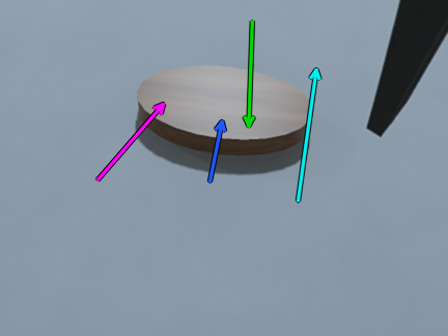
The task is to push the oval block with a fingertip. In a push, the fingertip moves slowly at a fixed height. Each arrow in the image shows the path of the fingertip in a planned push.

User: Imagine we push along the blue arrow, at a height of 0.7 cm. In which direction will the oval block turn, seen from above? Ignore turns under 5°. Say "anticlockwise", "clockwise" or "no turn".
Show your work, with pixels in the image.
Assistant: The push goes from [210, 181] to [222, 121].
In the image, it goes mostly up.
The center of mass is at [224, 110].
The push's line passes through the center of mass.
Pushing up, through the center of mass, slides it with almost no turn.
Answer: no turn
